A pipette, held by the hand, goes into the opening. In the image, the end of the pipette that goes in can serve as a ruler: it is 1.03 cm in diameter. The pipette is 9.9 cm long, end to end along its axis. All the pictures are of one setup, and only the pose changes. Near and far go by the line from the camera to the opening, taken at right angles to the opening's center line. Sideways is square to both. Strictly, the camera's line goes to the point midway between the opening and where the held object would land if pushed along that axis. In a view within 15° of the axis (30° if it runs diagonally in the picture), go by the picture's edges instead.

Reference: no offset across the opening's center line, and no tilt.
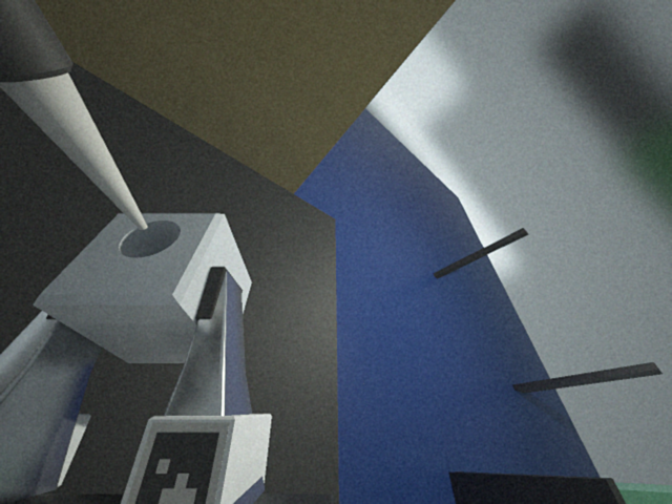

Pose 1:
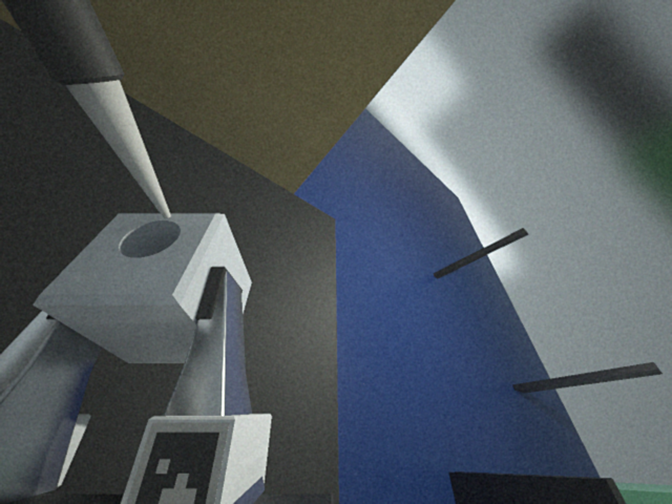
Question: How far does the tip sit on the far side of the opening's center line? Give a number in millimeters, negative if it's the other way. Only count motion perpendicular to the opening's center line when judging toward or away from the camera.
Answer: 6.9
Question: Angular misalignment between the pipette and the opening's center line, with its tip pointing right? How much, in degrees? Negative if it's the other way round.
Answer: -2.6
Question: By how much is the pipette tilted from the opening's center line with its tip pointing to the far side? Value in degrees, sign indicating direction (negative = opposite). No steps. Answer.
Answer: -6.3
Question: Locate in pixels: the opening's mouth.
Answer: [150, 237]
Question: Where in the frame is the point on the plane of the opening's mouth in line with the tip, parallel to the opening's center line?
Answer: [167, 217]

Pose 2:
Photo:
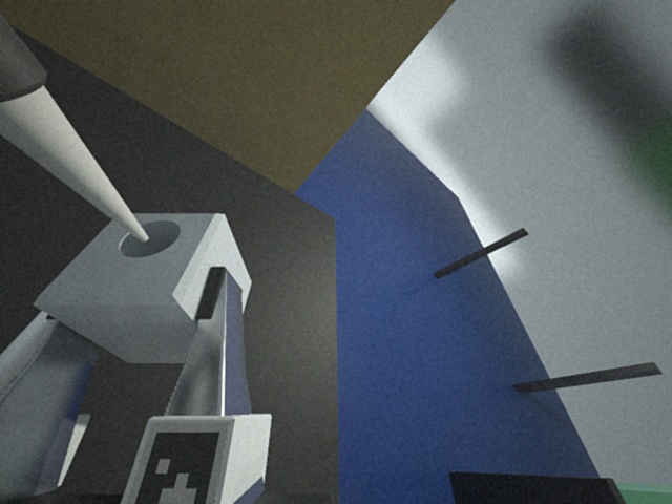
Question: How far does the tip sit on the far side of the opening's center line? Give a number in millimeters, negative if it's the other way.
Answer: -5.5
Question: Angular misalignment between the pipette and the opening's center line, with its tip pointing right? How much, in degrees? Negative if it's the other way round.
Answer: 5.1
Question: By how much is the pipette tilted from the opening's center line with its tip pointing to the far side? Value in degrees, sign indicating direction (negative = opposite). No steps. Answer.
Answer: 5.0
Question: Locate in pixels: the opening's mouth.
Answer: [150, 237]
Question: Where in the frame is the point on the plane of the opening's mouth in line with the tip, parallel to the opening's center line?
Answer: [152, 249]

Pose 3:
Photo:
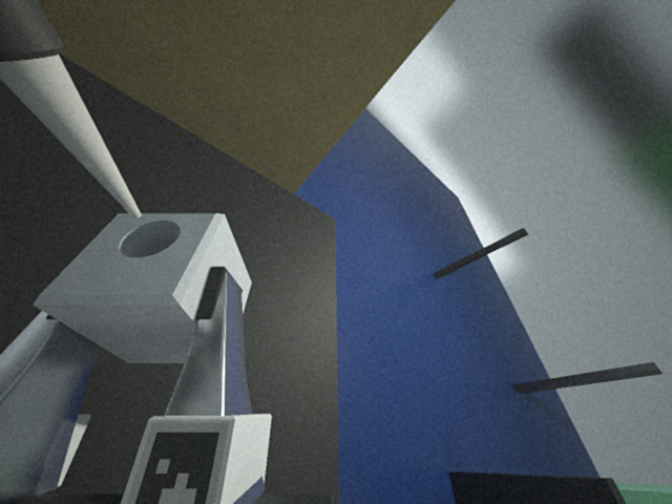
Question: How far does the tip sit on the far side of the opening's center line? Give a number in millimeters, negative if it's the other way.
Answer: 2.7
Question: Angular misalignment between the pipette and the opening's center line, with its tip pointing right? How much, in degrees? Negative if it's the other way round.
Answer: 0.0
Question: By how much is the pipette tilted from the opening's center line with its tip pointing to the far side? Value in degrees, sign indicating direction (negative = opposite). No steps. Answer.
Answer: 0.0
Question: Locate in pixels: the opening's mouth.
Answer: [150, 237]
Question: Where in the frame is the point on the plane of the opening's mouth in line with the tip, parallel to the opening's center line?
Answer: [149, 232]

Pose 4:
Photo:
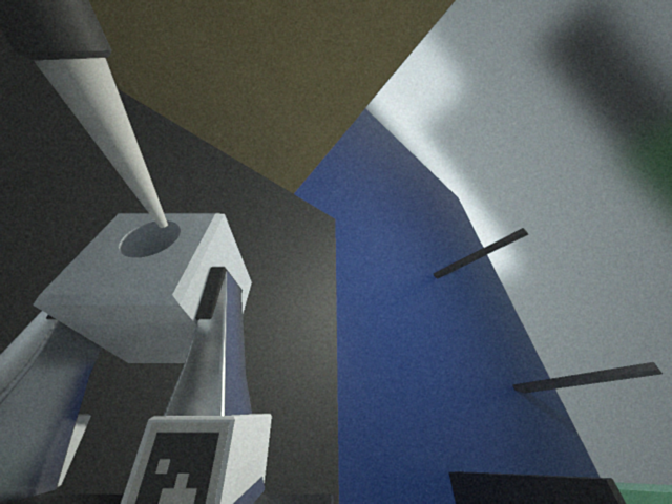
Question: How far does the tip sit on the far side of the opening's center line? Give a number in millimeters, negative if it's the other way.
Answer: -6.6
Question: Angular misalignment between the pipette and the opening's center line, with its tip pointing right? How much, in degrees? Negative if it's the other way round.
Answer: -3.5
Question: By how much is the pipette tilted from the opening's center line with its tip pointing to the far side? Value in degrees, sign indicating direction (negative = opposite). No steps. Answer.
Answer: -5.6
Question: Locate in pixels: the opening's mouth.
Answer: [150, 237]
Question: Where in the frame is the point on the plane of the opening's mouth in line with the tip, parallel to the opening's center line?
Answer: [173, 241]

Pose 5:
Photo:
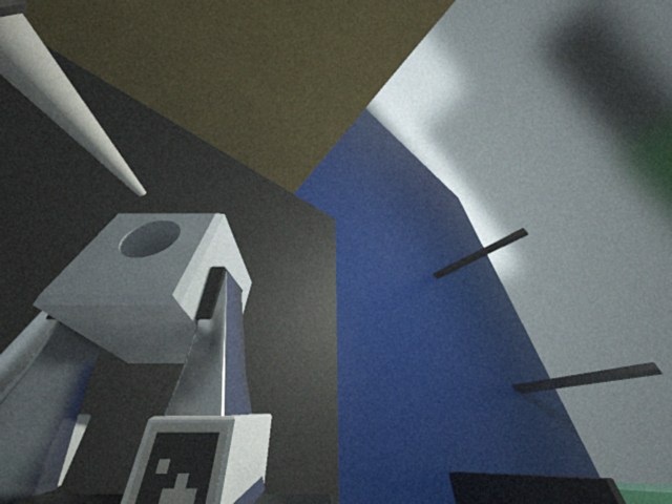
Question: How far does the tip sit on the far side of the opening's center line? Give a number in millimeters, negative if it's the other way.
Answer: 4.1
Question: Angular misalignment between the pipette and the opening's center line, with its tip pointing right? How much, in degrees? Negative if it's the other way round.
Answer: 8.5
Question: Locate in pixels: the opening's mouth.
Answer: [150, 237]
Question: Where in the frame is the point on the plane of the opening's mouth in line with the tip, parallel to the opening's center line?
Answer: [162, 224]
